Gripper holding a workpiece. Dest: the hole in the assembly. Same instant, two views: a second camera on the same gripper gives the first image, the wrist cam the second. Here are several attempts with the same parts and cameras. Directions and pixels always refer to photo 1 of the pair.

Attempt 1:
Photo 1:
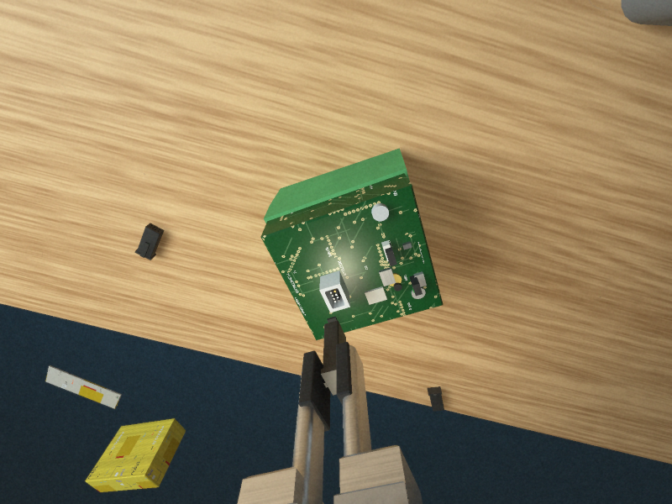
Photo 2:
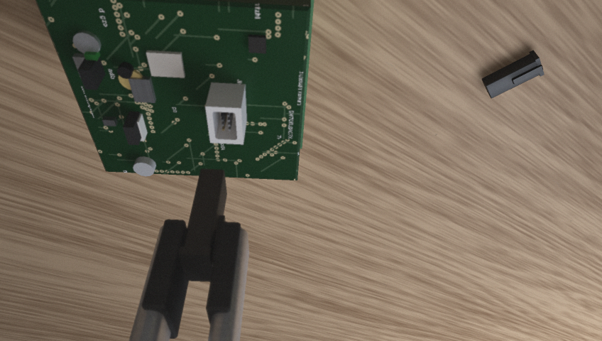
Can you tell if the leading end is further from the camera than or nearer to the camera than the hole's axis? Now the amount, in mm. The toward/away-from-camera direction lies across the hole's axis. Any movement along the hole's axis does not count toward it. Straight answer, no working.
0.0 mm
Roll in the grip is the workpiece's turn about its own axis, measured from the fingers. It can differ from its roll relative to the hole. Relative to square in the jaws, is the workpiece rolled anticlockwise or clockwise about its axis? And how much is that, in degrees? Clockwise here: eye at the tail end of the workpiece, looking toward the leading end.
0.0°

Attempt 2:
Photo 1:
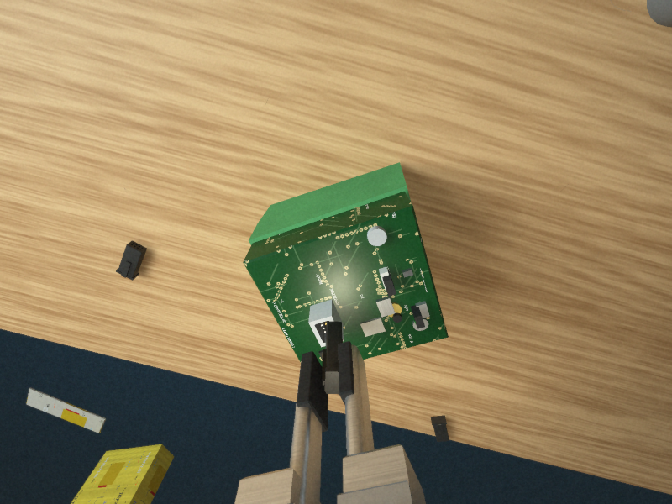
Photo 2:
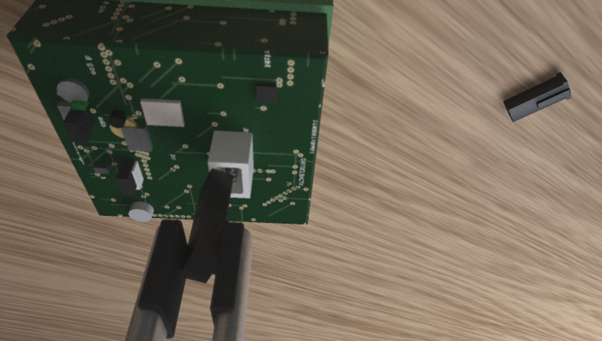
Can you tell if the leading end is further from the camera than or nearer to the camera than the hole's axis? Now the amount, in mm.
1.6 mm nearer
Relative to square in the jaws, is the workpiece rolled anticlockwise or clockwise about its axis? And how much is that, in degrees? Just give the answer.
23.4° clockwise

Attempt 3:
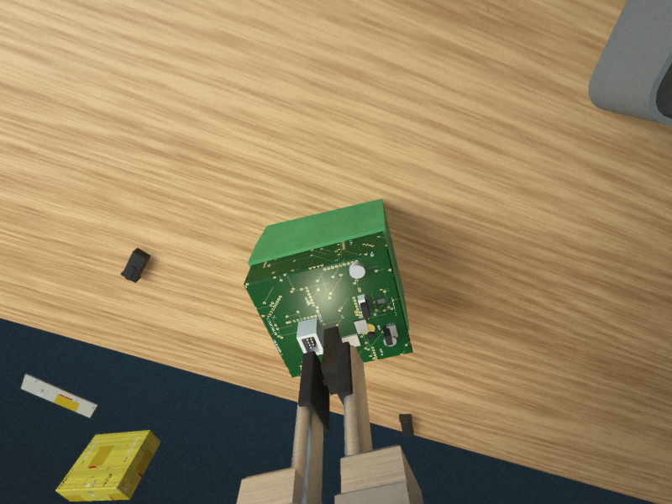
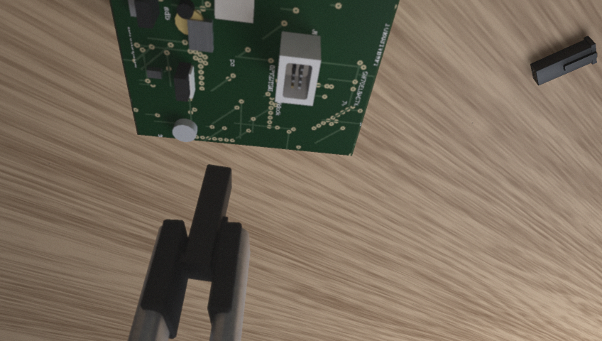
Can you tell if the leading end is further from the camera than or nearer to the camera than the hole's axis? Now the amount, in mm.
24.5 mm nearer
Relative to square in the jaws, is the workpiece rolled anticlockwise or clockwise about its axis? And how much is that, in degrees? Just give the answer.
4.2° clockwise

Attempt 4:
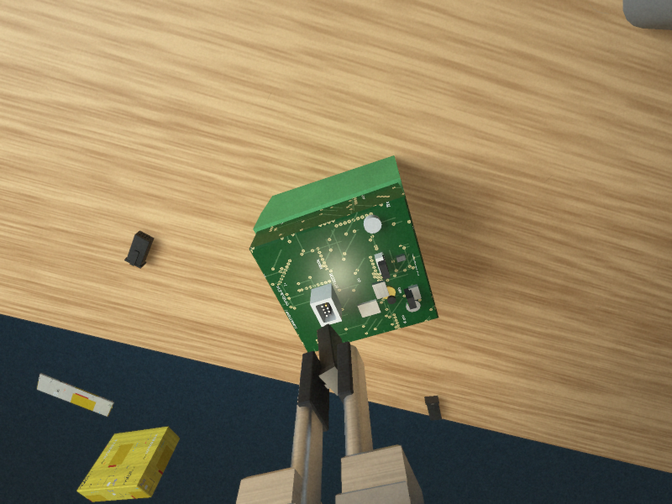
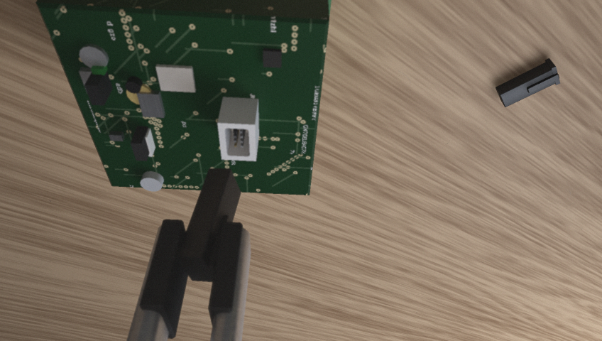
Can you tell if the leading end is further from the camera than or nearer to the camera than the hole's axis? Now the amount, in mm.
0.4 mm nearer
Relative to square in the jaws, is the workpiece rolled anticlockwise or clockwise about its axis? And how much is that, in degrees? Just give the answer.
12.7° anticlockwise

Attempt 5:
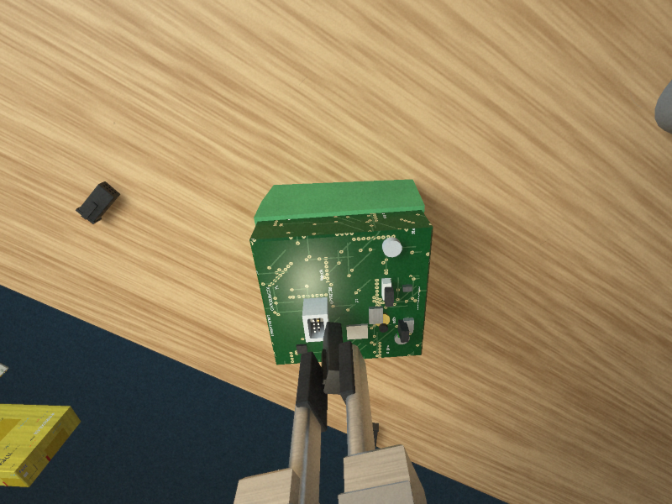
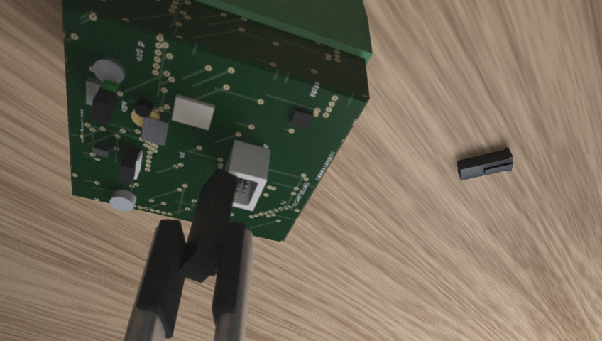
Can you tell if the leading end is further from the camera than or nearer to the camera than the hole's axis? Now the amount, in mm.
1.5 mm further
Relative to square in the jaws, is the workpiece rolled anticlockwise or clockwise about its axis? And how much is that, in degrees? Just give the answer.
30.6° clockwise
